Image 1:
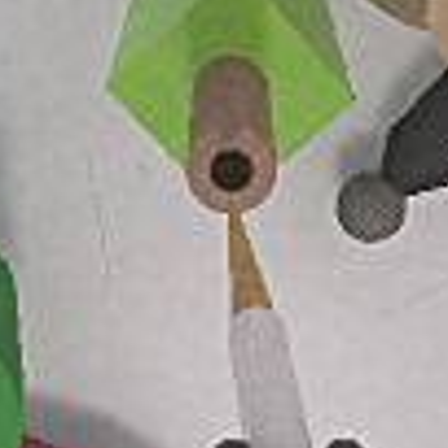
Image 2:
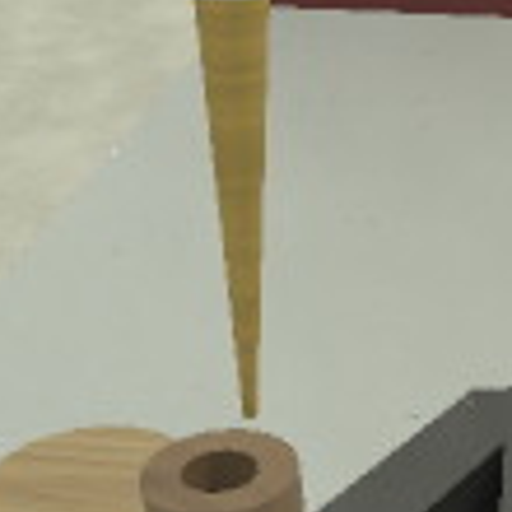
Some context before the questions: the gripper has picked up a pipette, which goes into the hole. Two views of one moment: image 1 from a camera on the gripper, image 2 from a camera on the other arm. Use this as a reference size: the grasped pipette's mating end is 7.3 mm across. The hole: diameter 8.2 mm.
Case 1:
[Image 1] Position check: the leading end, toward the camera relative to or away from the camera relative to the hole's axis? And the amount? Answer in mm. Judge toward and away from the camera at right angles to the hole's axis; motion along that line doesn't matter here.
3.8 mm away
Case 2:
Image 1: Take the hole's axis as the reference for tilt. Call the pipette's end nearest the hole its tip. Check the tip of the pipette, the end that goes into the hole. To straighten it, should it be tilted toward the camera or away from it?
Away from it
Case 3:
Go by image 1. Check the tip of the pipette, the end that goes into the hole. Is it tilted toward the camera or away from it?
Toward the camera
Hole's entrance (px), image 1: [231, 171]
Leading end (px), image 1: [231, 203]
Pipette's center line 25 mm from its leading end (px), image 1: [243, 267]
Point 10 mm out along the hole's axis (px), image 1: [231, 190]
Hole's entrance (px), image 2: [219, 471]
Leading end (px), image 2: [250, 416]
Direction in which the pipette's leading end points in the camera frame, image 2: [-0.01, 0.92, 0.40]
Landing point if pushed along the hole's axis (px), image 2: [256, 467]
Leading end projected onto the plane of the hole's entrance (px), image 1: [231, 191]
